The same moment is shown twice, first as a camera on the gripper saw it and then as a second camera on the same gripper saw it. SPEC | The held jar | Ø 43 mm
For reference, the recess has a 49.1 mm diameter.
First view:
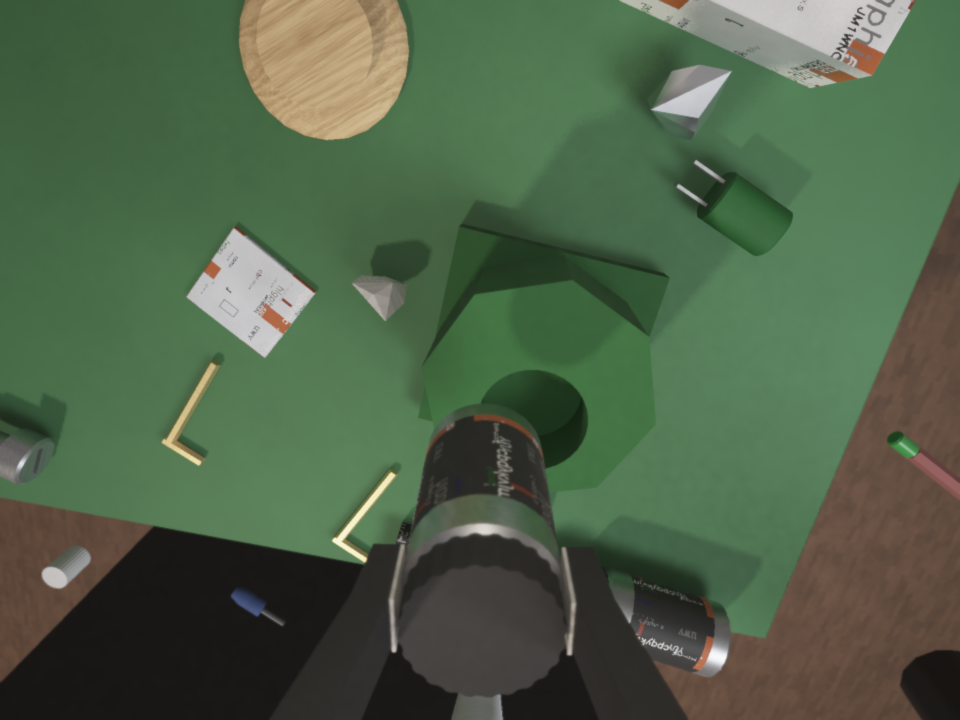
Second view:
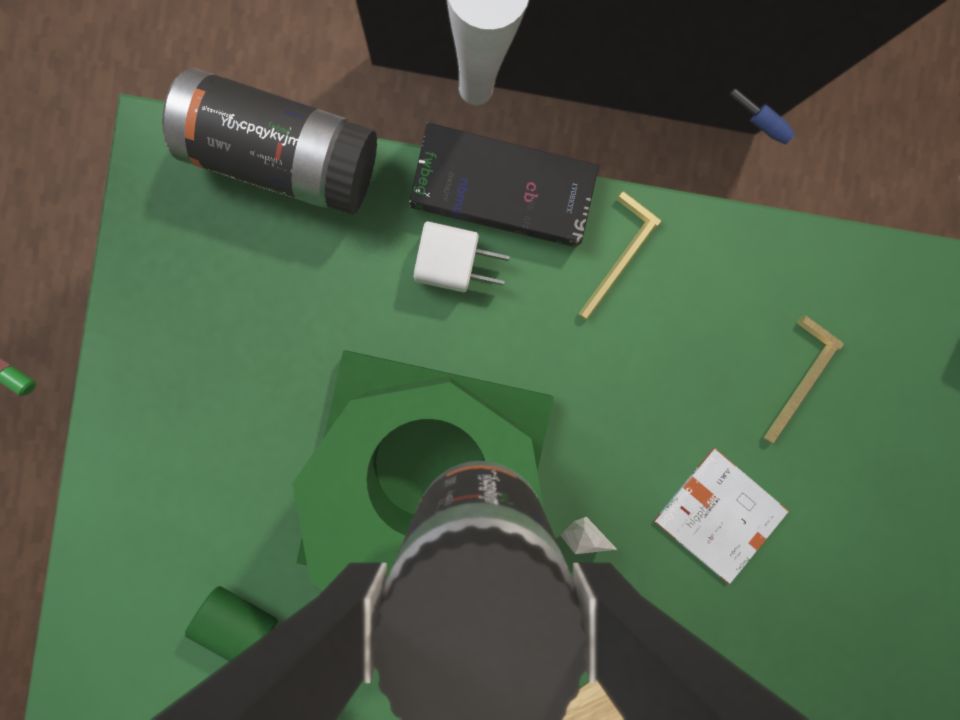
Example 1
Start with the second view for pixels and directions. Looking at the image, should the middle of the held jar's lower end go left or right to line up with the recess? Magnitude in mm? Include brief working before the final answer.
Leading end at (480, 523), recess at (427, 479)
Gap along the axis ≈ 42.4 mm
Pushed straight in, it lands at (473, 493)
Its miss has a component of 46.1 px right
Scale that way ≈ 2.47 px/mm
Offset = 46.1 / 2.47 = 18.7 mm
=> Left, 18.7 mm

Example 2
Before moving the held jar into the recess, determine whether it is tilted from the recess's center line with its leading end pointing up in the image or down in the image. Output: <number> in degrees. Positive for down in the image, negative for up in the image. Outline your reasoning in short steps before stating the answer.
Leading end at (480, 523)
50 mm back along its center line: (480, 577)
If it were straight, that would be at (491, 579)
The difference has a component of 2.4 px up in the image
At about 3.94 px/mm, that's 2.4 / 3.94 = 0.6 mm
Its tail end leans asin(0.6 / 50) = 1° that way, so its leading end points down in the image
=> 1

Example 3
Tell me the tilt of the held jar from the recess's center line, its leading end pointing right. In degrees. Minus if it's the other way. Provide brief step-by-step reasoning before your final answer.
Leading end at (480, 523)
50 mm back along its center line: (480, 577)
If it were straight, that would be at (491, 579)
The difference has a component of 11.7 px left
At about 3.95 px/mm, that's 11.7 / 3.95 = 3.0 mm
Its tail end leans asin(3.0 / 50) = 3° that way, so its leading end points right
=> 3

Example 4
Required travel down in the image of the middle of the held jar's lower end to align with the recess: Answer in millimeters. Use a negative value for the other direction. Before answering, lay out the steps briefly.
Leading end at (480, 523), recess at (427, 479)
Gap along the axis ≈ 42.4 mm
Pushed straight in, it lands at (473, 493)
Its miss has a component of 15.3 px down in the image
Scale that way ≈ 2.46 px/mm
Offset = 15.3 / 2.46 = 6.2 mm
=> -6.2
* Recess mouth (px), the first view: (532, 421)
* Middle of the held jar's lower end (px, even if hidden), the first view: (484, 453)
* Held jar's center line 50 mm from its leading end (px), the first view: (483, 535)
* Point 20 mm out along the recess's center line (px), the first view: (532, 442)
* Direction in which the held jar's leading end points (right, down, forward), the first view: [0.01, -0.35, 0.94]
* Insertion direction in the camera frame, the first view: [0.07, -0.34, 0.94]
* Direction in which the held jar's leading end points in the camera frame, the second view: [0.00, 0.00, 1.00]
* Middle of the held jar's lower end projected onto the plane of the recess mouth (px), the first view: (490, 406)

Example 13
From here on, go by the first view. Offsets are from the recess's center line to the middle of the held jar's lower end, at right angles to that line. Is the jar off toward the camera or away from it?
toward

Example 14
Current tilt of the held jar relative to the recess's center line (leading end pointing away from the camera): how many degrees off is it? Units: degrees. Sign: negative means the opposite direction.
-1

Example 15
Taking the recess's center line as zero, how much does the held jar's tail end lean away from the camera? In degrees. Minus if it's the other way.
1
